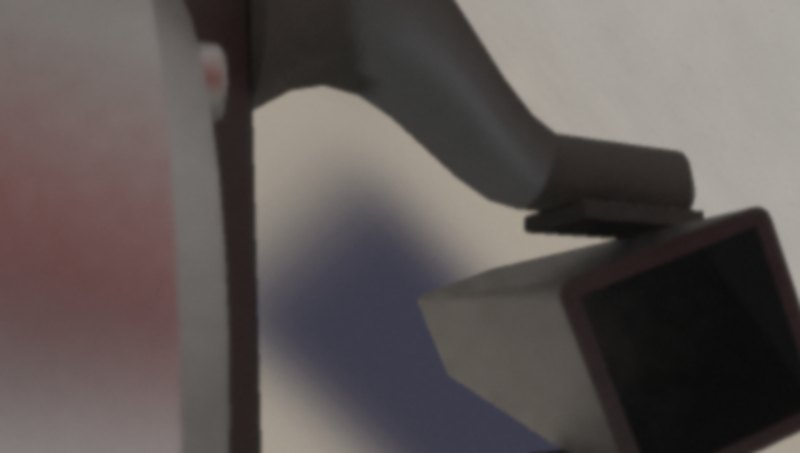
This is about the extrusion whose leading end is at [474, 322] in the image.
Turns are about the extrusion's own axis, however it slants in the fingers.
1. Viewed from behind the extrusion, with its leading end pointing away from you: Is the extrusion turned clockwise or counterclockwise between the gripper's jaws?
counterclockwise
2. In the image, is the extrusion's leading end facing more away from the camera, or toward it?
away
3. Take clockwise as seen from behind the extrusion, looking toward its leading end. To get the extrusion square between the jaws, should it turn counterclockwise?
no
